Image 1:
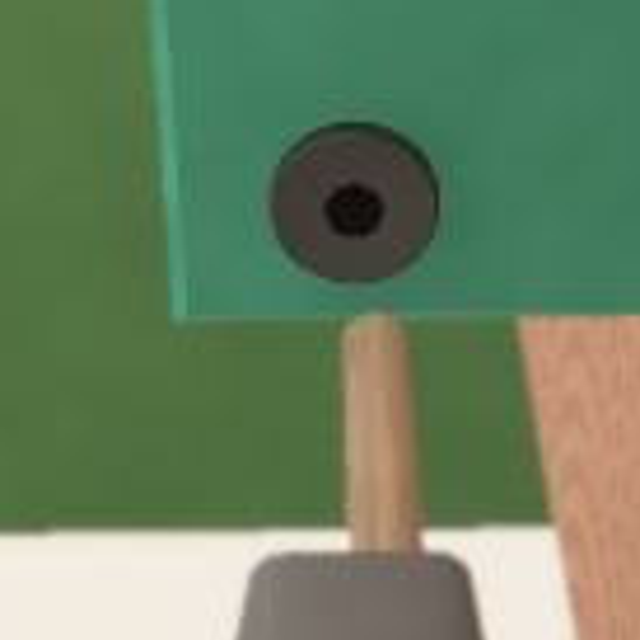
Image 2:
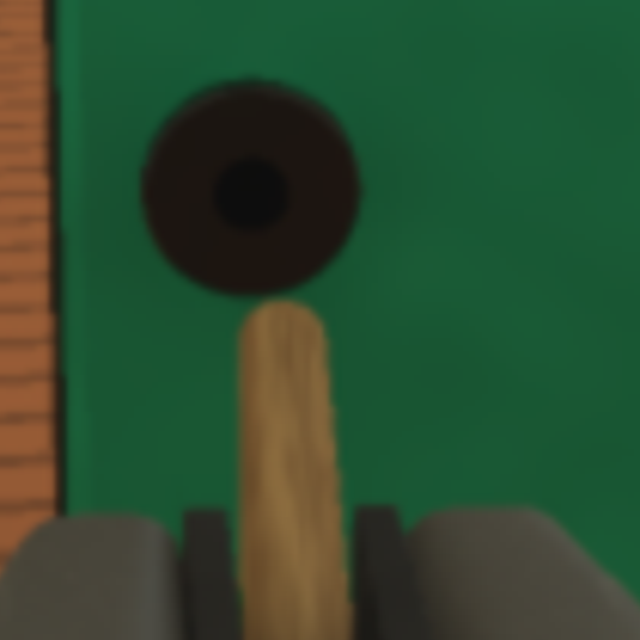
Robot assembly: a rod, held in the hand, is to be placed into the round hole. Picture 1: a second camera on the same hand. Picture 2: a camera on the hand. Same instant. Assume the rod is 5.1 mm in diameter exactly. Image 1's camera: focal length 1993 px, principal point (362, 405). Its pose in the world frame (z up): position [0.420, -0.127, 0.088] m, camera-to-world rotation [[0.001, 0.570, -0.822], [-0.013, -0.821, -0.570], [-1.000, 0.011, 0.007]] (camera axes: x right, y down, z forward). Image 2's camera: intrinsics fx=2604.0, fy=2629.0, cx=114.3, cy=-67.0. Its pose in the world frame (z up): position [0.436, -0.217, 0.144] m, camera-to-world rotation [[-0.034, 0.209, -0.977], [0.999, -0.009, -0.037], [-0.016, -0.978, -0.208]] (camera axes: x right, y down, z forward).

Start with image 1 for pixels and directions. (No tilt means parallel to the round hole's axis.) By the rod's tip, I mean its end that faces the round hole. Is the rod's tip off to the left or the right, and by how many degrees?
The left, 2°
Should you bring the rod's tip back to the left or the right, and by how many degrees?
The right, 2°
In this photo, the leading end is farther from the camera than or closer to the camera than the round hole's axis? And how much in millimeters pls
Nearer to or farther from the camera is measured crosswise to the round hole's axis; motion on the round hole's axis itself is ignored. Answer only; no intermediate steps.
0 mm
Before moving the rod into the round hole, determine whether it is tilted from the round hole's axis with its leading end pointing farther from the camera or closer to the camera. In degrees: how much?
closer, 3°
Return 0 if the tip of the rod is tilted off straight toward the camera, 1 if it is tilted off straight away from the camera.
0
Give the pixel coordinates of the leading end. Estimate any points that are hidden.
(375, 340)
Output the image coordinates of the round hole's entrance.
(354, 211)
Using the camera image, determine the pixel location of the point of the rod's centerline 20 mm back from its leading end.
(384, 497)
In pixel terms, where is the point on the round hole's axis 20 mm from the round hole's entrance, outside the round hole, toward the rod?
(353, 324)
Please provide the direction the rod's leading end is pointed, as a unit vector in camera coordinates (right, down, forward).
[-0.03, -0.58, 0.82]
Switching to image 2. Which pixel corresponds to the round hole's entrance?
(251, 195)
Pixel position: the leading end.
(282, 341)
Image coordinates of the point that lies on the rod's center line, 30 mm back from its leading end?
(294, 579)
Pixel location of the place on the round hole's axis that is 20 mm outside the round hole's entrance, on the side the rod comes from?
(271, 295)
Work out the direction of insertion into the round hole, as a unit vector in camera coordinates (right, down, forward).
[-0.01, -0.21, 0.98]
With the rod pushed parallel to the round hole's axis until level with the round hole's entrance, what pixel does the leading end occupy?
(258, 219)
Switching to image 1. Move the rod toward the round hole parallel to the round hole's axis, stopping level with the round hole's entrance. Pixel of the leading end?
(373, 206)
